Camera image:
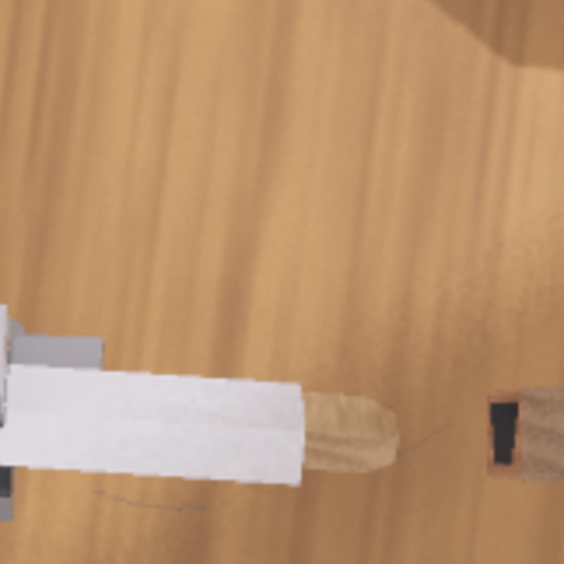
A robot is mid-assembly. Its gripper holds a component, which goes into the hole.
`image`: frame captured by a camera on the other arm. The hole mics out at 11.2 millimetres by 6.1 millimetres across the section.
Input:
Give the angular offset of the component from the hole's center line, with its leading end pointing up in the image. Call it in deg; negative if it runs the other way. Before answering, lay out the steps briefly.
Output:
Leading end at [393, 439]
30 mm back along its center line: [97, 419]
If it were straight, that would be at [96, 437]
The difference has a component of 18.1 px up in the image
At about 9.95 px/mm, that's 18.1 / 9.95 = 1.8 mm
Its back end leans asin(1.8 / 30) = 3° that way, so its leading end points down in the image
=> -3

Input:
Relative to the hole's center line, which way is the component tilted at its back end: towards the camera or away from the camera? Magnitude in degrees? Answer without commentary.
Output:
Away, 2°

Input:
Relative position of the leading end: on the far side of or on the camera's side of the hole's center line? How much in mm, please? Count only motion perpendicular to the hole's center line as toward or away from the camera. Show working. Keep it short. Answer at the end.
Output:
Leading end at [393, 439], hole at [503, 433]
Gap along the axis ≈ 9.7 mm
Pushed straight in, it lands at [488, 440]
Its miss has a component of 15.0 px away from the camera
Scale that way ≈ 2.55 px/mm
Offset = 15.0 / 2.55 = 5.9 mm
=> Far side, 5.9 mm

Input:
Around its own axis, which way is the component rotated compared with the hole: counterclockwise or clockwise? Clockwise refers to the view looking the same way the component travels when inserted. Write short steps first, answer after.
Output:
Across its leading end, its midline runs from [391, 454] to [395, 424]
Matched to the hole, that would run from [392, 456] to [394, 423]
So it's rolled about 24° clockwise
=> Clockwise
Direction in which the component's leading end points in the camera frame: [1.00, 0.07, 0.01]
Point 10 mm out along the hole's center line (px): [401, 433]
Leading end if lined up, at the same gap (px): [404, 433]
